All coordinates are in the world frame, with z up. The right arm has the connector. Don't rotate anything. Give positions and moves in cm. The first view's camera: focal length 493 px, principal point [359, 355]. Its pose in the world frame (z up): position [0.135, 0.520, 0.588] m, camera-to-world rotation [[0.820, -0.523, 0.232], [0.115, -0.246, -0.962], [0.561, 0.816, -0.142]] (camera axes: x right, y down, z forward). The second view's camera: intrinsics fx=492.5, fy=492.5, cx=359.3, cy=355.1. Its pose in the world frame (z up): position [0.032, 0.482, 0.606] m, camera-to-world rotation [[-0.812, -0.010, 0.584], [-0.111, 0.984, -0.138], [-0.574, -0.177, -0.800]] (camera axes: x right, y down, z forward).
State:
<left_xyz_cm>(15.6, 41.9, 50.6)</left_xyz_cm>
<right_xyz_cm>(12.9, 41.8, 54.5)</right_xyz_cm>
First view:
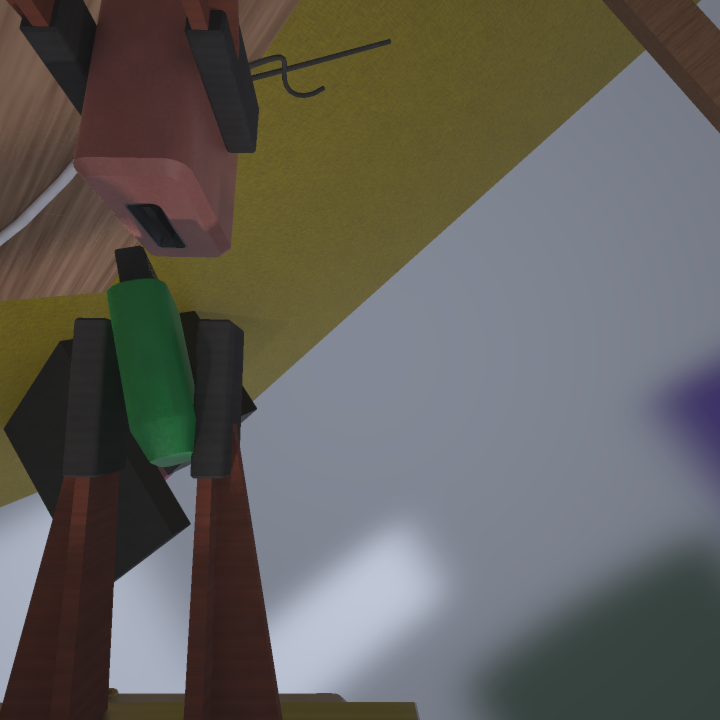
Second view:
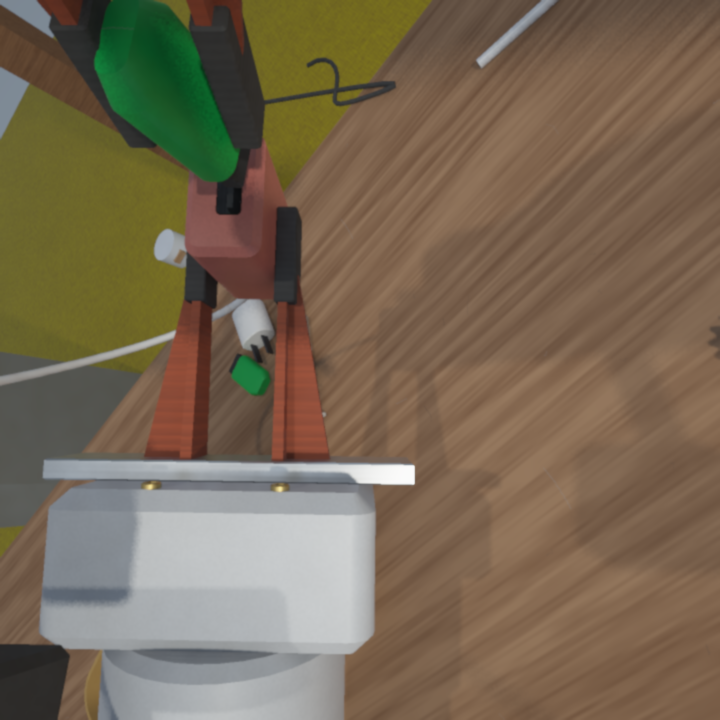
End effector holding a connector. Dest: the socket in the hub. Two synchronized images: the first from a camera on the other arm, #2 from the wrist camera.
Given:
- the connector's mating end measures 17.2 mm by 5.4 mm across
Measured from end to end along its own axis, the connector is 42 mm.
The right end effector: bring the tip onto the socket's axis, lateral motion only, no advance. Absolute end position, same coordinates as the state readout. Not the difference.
(13.3, 42.2, 54.7)

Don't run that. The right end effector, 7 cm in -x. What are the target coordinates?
(5.9, 41.8, 54.5)
